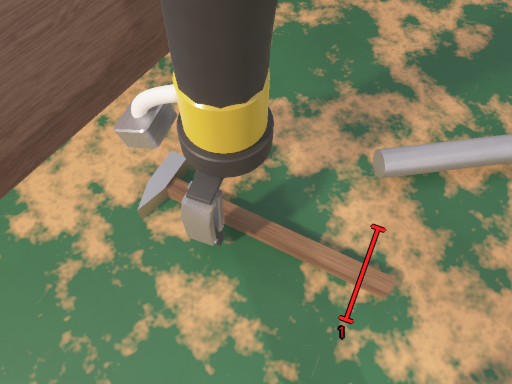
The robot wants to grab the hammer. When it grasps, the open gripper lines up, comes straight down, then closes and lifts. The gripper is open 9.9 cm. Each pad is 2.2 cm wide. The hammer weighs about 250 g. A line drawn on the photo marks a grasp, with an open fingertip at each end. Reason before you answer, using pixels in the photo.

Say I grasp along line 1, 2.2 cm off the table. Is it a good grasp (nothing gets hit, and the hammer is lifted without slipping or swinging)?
Open fingertips: [346, 319] and [378, 228]
Way in: clear.
Between the pads: nothing. They close 0.7 cm short of it.
Answer: No.
